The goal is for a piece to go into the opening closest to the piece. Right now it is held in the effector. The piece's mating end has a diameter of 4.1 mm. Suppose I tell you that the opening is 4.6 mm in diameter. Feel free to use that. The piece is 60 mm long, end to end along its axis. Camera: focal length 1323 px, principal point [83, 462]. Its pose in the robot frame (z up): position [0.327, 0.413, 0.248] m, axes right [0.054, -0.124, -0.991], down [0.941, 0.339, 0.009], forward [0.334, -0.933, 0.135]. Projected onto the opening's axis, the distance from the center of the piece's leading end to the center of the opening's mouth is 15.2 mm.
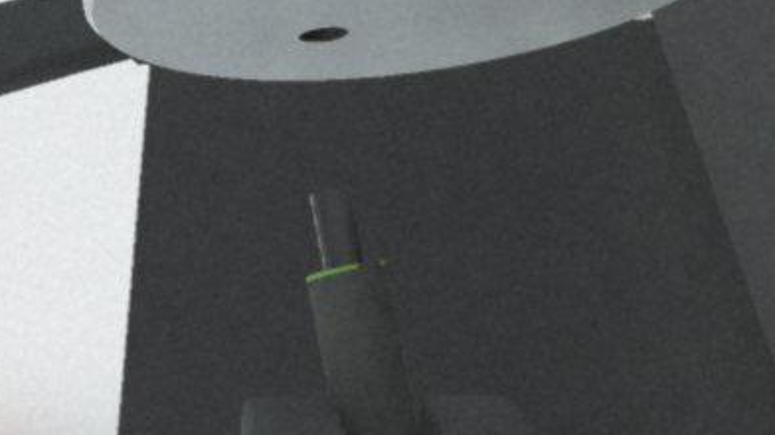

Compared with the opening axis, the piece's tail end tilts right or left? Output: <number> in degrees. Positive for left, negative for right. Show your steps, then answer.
Leading end at [329, 191]
20 mm back along its center line: [367, 383]
If it were straight, that would be at [340, 387]
The difference has a component of 27.2 px right
At about 9.95 px/mm, that's 27.2 / 9.95 = 2.7 mm
Its tail end leans asin(2.7 / 20) = 8° that way, so its leading end points left
Answer: -8

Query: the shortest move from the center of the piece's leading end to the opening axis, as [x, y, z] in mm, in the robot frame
[-0.8, 2.4, -0.1]

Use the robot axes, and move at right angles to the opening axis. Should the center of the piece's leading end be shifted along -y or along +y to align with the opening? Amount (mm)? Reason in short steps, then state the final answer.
Move right ≈ 0.2 mm, along [-0.06, 0.04, -1.00]
Move to the far side ≈ -2.5 mm, along [0.31, -0.95, -0.06]
y: 0.2 × 0.04 + -2.5 × -0.95 = 2.4 mm
Answer: +y, 2.4 mm

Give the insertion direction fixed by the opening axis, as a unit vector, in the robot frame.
[-0.95, -0.32, 0.05]

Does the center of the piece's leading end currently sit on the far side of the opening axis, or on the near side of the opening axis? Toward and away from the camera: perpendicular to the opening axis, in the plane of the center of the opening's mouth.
Far side

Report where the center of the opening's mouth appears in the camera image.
[323, 35]

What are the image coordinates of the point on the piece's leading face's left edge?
[310, 196]

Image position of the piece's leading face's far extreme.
[329, 194]

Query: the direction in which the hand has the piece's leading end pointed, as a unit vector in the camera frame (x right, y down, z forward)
[-0.20, -0.98, -0.02]

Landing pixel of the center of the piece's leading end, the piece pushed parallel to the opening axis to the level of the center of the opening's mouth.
[321, 42]
